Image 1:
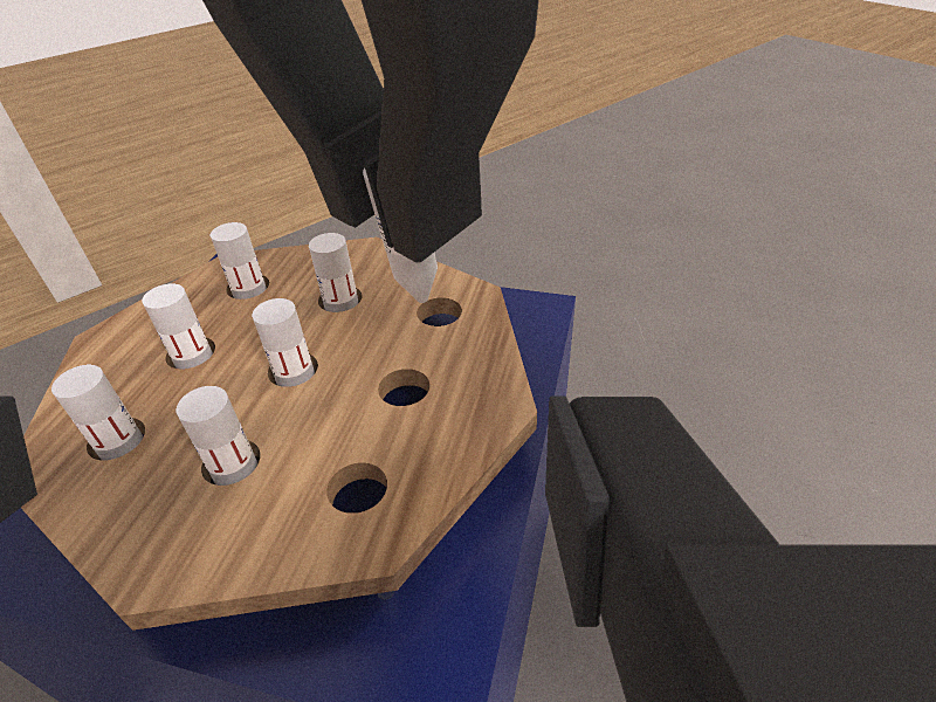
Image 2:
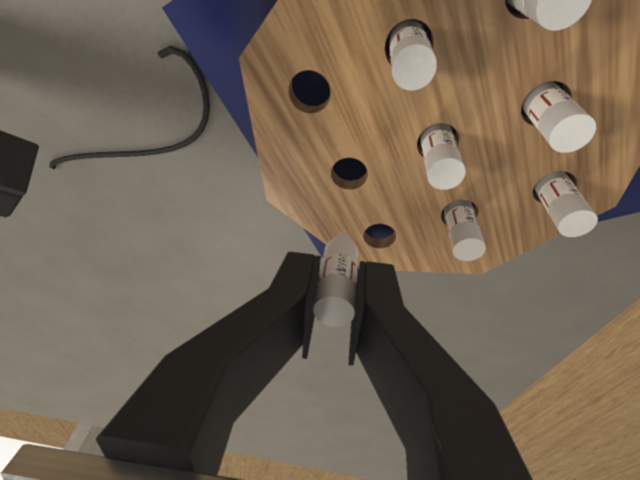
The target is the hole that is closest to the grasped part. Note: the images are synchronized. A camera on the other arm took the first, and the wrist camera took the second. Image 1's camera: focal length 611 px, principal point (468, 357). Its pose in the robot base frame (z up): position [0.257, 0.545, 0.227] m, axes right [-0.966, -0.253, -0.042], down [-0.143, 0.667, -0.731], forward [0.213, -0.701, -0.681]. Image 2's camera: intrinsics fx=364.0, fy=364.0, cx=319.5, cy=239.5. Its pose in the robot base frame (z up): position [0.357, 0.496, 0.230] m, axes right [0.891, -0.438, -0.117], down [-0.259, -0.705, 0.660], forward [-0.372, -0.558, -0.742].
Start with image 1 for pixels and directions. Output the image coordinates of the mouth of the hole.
(404, 387)
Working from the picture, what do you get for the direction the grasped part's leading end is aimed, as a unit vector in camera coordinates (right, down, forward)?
[0.13, 0.65, 0.75]
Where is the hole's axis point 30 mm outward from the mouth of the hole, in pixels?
(391, 312)
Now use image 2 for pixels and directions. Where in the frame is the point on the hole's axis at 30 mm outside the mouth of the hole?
(344, 215)
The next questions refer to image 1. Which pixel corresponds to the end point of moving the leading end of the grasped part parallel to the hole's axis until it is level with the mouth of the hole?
(430, 366)
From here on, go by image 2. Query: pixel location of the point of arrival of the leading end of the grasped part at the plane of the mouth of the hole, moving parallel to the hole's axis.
(347, 196)
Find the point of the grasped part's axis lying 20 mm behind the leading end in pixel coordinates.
(339, 264)
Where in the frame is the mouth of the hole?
(349, 174)
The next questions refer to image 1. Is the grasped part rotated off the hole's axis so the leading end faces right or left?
Right
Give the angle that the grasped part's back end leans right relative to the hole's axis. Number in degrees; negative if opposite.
-5.9
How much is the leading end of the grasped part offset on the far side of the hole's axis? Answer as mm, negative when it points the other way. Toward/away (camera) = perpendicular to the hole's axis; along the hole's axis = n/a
8
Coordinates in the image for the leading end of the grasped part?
(422, 299)
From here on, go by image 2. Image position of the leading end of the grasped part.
(343, 235)
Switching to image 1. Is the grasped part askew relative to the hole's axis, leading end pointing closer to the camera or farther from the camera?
Farther
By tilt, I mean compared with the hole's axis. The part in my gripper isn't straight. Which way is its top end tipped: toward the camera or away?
Toward the camera.
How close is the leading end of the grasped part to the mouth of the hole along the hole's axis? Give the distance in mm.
27 mm
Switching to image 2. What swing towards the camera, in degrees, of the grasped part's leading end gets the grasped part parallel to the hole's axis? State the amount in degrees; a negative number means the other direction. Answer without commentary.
7.9
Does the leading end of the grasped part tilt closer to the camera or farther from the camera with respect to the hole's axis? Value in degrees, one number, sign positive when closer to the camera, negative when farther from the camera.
-7.9
